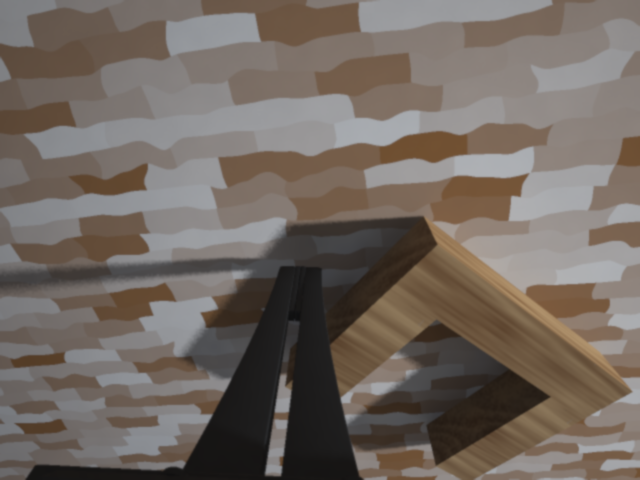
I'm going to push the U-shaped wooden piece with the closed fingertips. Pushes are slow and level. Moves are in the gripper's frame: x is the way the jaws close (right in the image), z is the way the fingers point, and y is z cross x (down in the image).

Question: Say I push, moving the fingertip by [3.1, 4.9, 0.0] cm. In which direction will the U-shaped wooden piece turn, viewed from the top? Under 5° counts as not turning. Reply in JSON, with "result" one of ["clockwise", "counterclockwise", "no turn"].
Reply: {"result": "counterclockwise"}

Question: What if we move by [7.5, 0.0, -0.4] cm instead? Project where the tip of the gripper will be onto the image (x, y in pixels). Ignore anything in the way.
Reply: [482, 283]
